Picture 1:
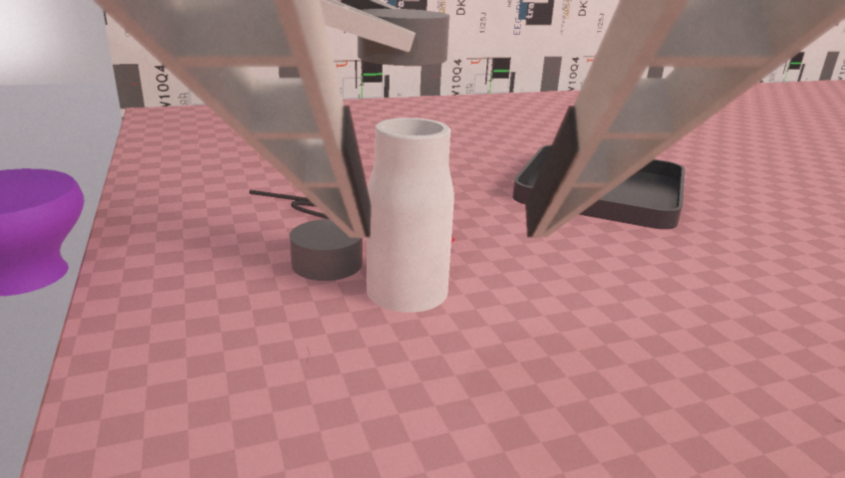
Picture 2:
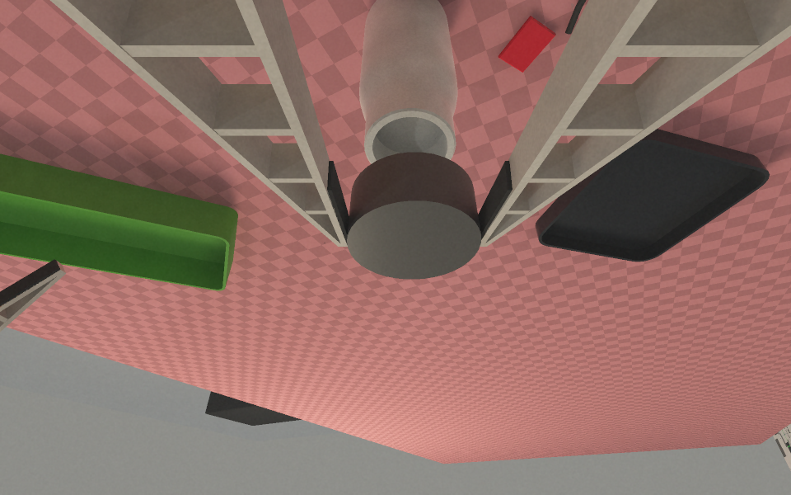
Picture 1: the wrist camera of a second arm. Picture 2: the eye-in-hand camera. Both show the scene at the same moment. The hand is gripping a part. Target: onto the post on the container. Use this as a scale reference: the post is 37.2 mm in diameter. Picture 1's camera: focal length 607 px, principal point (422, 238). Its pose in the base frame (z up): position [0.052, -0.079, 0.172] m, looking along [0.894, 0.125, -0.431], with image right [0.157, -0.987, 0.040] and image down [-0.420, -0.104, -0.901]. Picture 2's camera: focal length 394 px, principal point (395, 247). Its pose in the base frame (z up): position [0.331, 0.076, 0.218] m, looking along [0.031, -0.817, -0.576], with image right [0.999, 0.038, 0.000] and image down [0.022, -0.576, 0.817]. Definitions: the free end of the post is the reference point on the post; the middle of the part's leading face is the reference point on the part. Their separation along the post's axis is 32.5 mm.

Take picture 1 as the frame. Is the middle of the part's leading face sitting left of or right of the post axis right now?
Left
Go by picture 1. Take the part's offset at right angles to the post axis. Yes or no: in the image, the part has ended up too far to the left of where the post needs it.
Yes
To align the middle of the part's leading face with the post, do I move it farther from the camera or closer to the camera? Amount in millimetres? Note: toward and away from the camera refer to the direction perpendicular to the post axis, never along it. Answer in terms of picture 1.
Closer, 0.7 mm
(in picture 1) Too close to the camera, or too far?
Too far.
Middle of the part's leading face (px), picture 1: (402, 58)
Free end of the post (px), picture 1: (412, 127)
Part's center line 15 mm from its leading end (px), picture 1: (403, 24)
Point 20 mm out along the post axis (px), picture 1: (414, 85)
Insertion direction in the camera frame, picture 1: [-0.04, 0.90, 0.43]
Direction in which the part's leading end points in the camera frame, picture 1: [-0.04, 0.90, 0.43]
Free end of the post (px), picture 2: (410, 148)
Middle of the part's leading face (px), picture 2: (412, 198)
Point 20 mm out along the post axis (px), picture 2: (411, 184)
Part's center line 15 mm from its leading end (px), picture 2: (413, 233)
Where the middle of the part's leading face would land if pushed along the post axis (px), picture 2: (410, 136)
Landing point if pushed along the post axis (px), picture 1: (400, 126)
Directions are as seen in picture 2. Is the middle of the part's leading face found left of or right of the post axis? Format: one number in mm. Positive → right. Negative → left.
0.3
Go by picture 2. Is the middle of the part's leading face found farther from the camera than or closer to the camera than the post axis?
Closer
